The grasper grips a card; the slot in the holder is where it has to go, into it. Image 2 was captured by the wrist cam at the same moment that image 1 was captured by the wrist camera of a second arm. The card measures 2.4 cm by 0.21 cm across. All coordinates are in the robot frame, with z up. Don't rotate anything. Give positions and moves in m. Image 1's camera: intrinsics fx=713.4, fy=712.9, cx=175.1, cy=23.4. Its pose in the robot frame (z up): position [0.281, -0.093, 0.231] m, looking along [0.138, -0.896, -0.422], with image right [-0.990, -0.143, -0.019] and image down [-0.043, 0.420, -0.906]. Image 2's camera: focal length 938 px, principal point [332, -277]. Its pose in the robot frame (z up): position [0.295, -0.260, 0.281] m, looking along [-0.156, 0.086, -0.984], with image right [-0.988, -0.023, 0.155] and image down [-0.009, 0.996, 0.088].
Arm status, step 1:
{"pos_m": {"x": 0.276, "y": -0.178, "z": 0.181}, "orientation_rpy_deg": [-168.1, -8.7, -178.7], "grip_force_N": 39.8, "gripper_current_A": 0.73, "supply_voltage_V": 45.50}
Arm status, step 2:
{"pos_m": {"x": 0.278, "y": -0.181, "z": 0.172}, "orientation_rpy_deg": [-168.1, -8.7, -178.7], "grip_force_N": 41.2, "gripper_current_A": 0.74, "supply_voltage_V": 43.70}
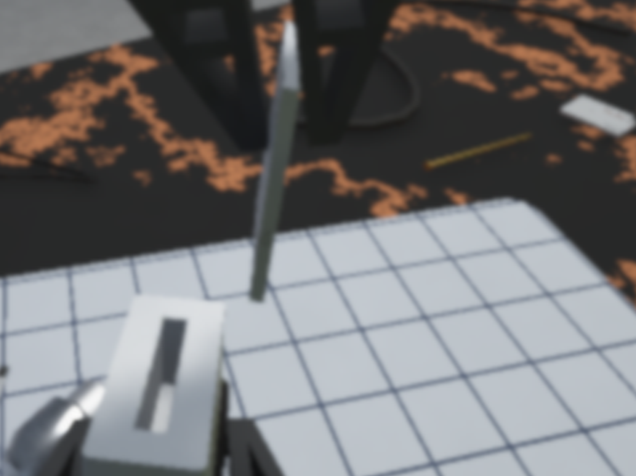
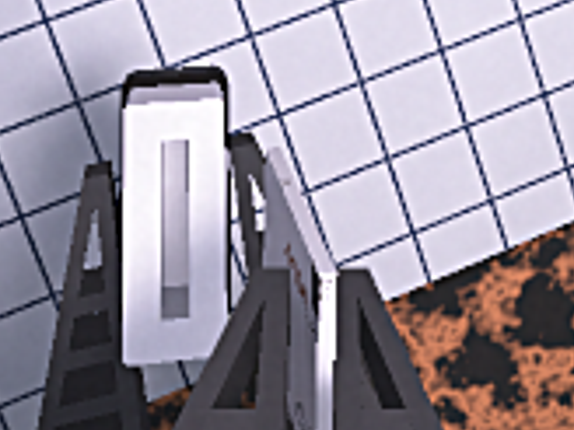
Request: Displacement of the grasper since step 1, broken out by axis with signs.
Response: {"x": 0.002, "y": -0.003, "z": -0.009}

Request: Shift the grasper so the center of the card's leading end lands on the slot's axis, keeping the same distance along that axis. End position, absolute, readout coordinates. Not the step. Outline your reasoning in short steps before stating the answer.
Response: Now at {"x": 0.278, "y": -0.181, "z": 0.172}
Move by {"x": 0.013, "y": 0.004, "z": 0.001}
x: 0.278 + 0.013 = 0.291
y: -0.181 + 0.004 = -0.177
z: 0.172 + 0.001 = 0.173
Final answer: {"x": 0.291, "y": -0.177, "z": 0.173}

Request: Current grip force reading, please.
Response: 41.2 N

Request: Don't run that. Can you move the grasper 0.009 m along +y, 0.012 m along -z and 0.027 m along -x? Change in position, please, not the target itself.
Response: {"x": -0.027, "y": 0.009, "z": -0.012}
